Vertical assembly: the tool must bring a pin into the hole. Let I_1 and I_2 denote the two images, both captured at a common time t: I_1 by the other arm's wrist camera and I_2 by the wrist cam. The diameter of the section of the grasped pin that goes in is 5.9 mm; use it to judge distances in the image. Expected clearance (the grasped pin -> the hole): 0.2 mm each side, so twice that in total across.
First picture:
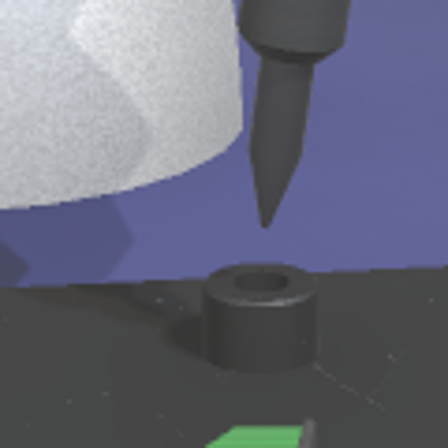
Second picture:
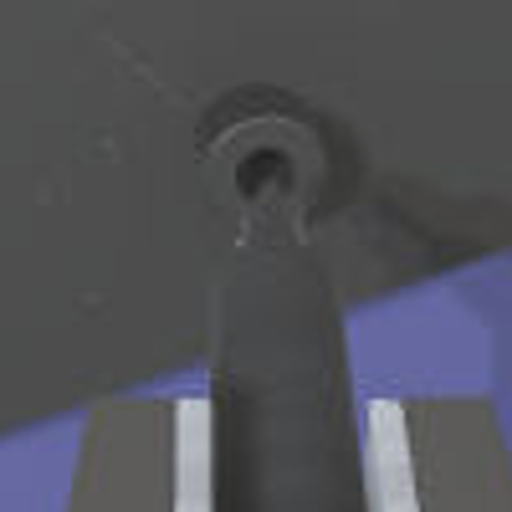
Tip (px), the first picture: (264, 227)
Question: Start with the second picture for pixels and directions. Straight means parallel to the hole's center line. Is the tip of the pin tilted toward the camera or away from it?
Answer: away
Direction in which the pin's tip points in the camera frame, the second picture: [0.01, -0.42, 0.91]
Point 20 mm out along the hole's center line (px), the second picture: (298, 273)
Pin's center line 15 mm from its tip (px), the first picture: (282, 97)
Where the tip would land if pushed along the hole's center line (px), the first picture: (264, 291)
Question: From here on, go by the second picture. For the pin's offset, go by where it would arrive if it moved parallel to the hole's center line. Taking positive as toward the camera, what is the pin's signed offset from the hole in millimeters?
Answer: +3 mm
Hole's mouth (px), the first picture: (261, 281)
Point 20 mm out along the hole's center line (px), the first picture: (262, 109)
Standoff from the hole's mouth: 8 mm
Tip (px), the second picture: (268, 185)
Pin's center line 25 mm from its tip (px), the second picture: (276, 316)
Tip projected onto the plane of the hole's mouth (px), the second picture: (257, 150)
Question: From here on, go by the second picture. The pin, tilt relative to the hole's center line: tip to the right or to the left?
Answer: Right
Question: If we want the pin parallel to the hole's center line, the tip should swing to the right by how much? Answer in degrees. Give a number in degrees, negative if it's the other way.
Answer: -6.5
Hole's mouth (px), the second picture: (266, 175)
